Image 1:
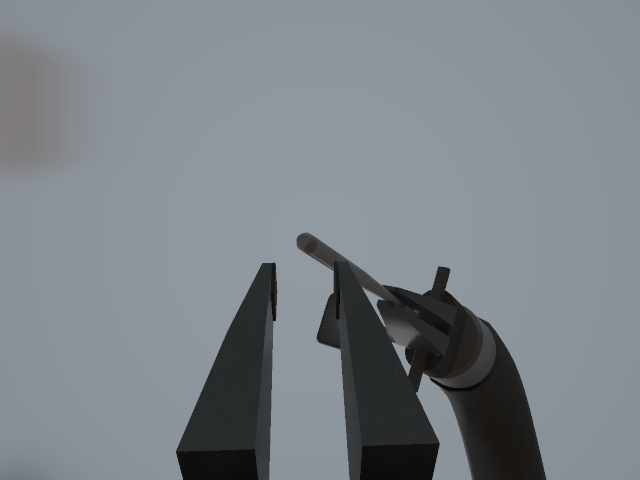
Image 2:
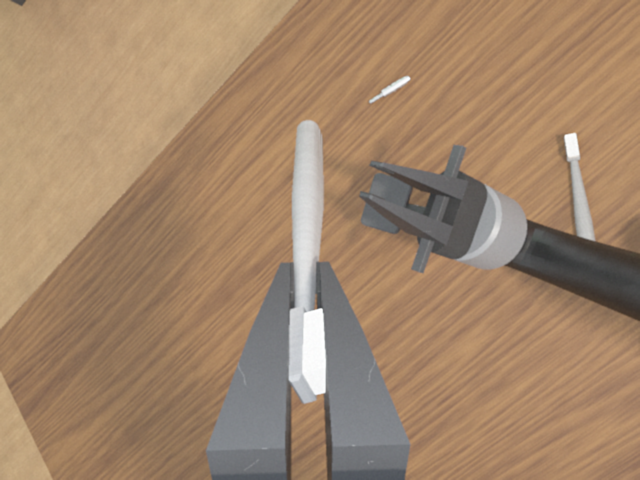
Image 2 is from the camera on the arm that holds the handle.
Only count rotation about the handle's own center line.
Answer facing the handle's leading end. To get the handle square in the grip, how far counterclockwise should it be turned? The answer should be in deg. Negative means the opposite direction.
+20
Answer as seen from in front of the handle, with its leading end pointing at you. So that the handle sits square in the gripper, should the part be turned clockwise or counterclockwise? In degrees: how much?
20° counterclockwise
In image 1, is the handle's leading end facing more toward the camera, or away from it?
toward
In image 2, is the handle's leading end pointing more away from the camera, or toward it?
away
